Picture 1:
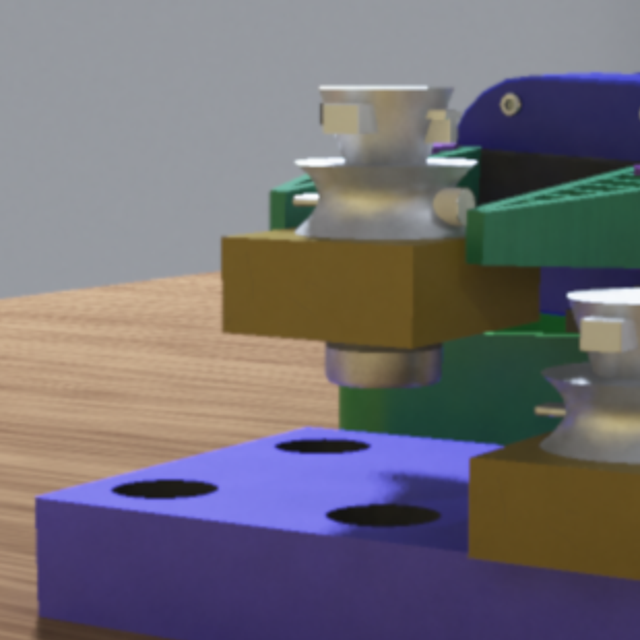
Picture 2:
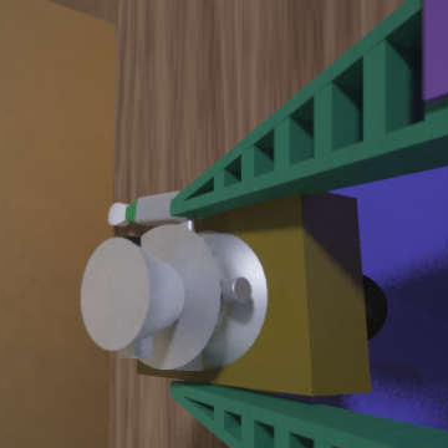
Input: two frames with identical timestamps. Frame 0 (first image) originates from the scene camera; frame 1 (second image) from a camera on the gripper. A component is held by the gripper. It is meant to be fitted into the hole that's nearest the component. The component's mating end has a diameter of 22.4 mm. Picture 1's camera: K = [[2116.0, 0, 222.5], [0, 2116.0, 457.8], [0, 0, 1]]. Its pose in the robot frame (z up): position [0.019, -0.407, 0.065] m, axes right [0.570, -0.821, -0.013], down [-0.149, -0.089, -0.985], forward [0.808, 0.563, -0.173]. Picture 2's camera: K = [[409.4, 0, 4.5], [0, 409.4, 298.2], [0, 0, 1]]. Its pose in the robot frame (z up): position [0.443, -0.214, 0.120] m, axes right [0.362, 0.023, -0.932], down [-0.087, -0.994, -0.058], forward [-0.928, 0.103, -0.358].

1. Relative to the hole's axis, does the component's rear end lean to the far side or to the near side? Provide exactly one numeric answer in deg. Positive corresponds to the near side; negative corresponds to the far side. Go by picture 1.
0.4
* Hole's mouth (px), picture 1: (383, 515)
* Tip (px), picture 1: (383, 380)
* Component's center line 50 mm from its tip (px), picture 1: (386, 116)
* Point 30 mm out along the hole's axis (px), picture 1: (383, 361)
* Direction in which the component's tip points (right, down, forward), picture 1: [0.00, 0.98, 0.18]
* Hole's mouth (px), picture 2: (341, 308)
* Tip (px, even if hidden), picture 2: (280, 304)
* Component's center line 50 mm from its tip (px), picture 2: (130, 295)
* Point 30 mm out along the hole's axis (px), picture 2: (270, 303)
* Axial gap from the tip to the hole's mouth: 26 mm
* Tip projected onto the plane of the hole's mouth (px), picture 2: (341, 308)
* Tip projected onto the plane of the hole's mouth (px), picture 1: (383, 515)
